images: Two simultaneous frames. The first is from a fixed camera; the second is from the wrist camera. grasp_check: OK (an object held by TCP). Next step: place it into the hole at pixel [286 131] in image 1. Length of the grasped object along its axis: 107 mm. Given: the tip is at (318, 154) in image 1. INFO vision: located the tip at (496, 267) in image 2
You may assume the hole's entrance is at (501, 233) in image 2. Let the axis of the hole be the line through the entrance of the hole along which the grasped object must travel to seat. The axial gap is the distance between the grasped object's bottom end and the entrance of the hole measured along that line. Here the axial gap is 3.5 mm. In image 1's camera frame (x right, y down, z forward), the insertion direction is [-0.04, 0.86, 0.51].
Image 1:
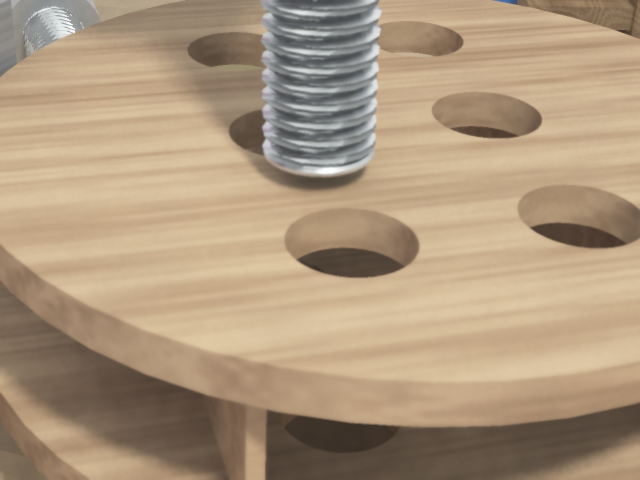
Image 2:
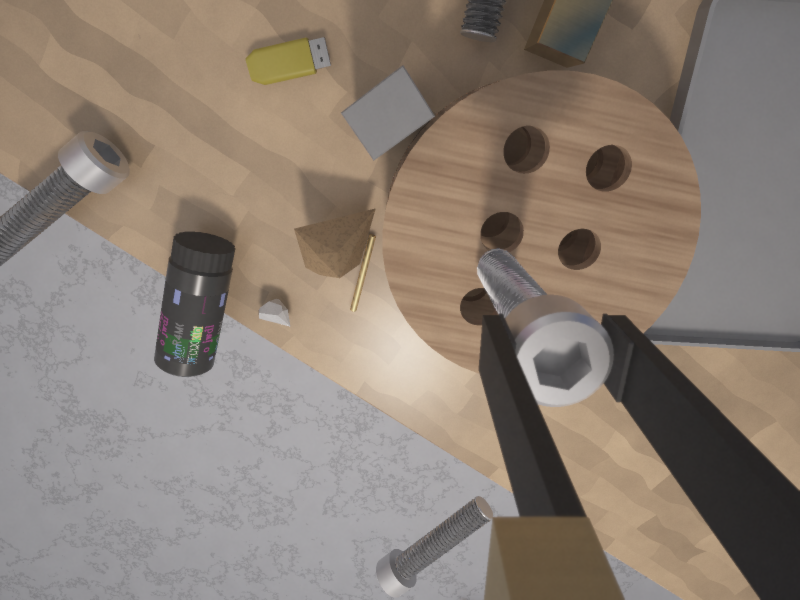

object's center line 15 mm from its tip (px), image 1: (320, 72)
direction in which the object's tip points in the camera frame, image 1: [-0.02, 0.88, 0.48]
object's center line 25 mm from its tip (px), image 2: (506, 281)
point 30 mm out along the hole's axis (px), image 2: (515, 249)
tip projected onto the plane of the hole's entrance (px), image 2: (495, 265)
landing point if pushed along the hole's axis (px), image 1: (318, 172)
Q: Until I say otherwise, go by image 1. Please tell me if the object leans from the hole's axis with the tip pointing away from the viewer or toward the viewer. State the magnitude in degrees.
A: toward, 2 degrees
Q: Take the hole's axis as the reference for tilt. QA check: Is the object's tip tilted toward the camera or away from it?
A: The tip is tilted 2° toward the camera.
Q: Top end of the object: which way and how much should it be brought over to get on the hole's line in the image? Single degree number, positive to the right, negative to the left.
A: 2°
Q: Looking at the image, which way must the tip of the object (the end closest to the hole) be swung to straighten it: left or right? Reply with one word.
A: left
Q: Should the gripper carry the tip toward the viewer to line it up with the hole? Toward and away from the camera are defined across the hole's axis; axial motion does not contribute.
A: no
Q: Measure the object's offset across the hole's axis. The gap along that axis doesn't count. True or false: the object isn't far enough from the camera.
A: True
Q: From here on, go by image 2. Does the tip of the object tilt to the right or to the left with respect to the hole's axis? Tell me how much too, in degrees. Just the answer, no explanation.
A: 0 degrees
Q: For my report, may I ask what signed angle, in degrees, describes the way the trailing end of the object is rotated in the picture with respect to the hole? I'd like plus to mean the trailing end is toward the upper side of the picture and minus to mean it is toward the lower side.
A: +3°
